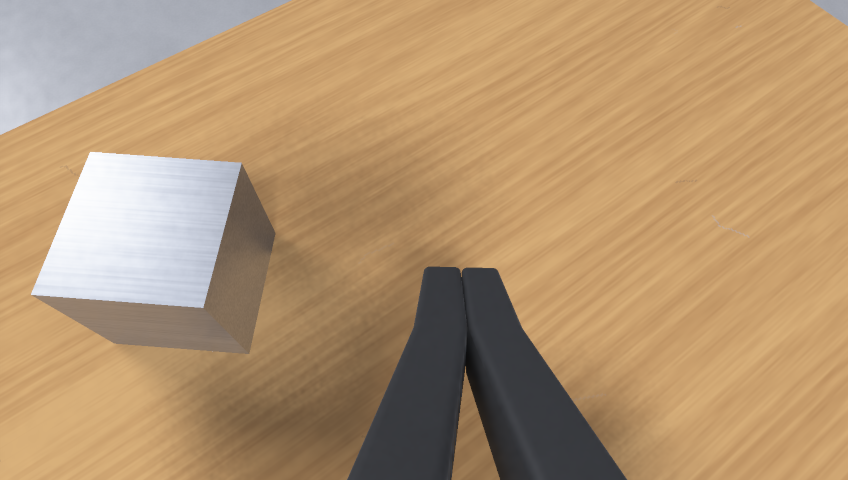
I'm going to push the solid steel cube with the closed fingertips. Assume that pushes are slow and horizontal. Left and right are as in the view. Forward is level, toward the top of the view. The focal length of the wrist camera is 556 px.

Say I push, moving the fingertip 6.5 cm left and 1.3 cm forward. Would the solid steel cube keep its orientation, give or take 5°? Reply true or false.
true

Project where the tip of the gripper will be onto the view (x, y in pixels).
(196, 239)

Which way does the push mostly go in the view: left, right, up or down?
left

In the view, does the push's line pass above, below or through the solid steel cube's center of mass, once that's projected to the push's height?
Through it
